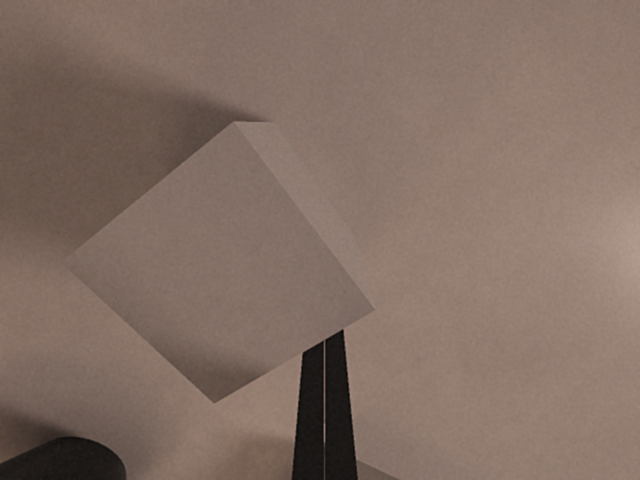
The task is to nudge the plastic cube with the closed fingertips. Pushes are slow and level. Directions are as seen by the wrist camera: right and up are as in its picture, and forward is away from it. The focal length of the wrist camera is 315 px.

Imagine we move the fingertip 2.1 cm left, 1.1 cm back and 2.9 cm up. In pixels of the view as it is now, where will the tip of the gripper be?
(273, 274)

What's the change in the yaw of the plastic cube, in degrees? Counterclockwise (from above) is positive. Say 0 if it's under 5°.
0

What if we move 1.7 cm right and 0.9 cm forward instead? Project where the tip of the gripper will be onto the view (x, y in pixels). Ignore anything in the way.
(359, 332)

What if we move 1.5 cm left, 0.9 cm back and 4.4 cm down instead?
(288, 450)
